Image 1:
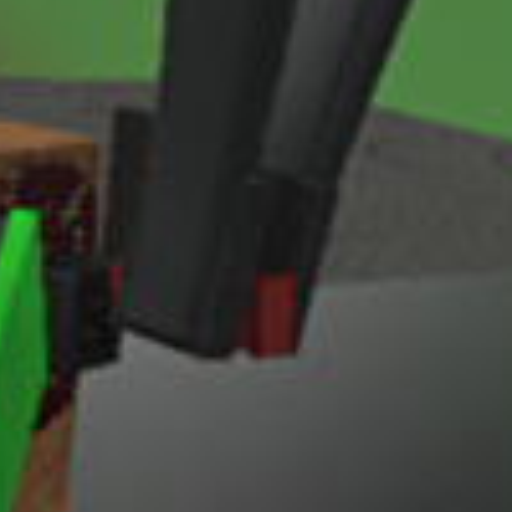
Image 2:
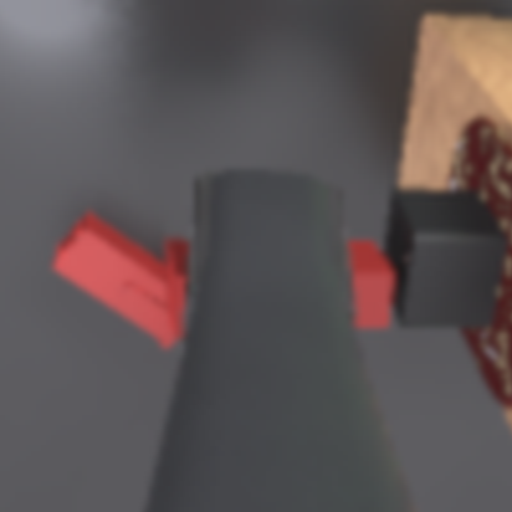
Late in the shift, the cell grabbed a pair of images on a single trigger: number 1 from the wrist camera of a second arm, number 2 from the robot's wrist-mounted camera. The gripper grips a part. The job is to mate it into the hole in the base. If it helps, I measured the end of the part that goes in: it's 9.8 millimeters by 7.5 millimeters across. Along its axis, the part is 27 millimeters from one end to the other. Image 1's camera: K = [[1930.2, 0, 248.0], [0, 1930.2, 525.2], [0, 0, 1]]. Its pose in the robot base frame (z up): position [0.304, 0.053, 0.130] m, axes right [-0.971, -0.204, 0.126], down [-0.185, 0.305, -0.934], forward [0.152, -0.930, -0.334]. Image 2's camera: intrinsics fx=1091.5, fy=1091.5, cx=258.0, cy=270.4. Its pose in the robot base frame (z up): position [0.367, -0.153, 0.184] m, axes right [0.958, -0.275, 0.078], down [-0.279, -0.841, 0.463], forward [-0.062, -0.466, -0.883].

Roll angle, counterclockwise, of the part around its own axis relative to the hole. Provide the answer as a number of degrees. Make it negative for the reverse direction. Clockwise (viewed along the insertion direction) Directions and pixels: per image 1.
+2
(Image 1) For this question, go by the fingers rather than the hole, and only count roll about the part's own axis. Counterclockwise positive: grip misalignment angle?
+9°
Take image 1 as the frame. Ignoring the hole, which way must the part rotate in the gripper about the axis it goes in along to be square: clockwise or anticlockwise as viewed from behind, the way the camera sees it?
clockwise
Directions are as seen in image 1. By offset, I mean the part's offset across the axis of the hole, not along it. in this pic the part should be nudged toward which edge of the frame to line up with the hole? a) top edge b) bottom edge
b
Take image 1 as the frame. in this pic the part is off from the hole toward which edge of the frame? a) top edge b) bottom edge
a
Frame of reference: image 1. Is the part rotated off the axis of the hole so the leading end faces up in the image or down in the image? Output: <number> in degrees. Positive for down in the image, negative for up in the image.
+5
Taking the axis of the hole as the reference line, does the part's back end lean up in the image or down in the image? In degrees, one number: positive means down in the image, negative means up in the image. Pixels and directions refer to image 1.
-5
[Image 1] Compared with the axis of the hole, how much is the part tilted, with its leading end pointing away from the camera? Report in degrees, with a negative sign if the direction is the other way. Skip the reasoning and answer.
+1
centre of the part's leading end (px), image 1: x=123, y=291
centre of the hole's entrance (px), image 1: x=99, y=319
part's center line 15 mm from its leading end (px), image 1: x=207, y=305
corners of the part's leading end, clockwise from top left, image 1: x=108, y=263, x=138, y=256, x=137, y=319, x=108, y=327
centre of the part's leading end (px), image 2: x=381, y=282
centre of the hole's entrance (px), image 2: x=396, y=255
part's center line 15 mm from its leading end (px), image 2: x=264, y=284
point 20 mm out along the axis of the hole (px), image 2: x=243, y=250
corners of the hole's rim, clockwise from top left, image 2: x=393, y=211, x=408, y=245, x=399, y=300, x=385, y=263
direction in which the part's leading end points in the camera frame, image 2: [0.98, -0.01, 0.18]
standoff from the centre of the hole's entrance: 2.7 mm
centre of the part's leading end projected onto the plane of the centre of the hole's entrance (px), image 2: x=401, y=283
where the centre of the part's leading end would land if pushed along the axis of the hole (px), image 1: x=108, y=287
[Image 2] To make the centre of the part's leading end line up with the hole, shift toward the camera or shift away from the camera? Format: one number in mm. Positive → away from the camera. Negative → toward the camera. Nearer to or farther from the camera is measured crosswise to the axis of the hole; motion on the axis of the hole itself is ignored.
+3.5
